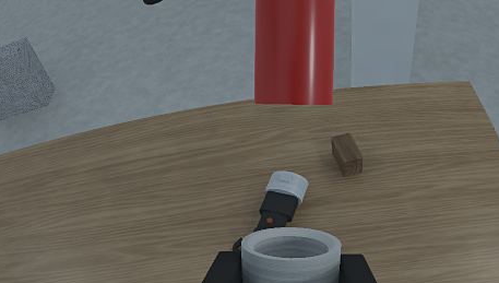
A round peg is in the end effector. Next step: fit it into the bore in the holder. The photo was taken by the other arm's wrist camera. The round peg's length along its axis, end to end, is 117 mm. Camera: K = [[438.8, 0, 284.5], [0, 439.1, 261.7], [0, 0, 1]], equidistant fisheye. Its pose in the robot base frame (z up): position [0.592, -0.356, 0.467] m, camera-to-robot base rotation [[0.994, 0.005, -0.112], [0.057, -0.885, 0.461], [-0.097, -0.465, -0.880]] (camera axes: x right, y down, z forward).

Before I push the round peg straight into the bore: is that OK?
Yes. It's lined up and straight, so push it straight in.
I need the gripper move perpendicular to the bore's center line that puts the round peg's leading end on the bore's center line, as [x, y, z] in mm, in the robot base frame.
[0.0, 0.0, 0.0]
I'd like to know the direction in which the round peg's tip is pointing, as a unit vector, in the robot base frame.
[-0.05, -0.65, -0.76]
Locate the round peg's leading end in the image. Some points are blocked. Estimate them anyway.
[293, 103]
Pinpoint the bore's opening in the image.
[291, 242]
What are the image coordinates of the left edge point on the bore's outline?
[253, 241]
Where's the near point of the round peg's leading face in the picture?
[293, 104]
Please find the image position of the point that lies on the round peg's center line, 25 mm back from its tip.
[294, 23]
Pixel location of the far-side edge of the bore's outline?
[291, 230]
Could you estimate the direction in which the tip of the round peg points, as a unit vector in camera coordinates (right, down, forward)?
[-0.01, 0.93, 0.37]
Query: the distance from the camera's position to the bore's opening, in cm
14.3 cm
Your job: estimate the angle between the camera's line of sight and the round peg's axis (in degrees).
89°
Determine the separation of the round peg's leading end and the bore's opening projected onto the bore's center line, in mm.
44.5 mm
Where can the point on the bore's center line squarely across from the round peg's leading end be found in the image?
[293, 103]
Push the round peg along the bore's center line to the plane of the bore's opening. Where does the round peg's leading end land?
[291, 242]
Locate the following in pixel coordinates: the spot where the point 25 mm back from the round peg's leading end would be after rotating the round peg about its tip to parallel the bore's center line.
[294, 23]
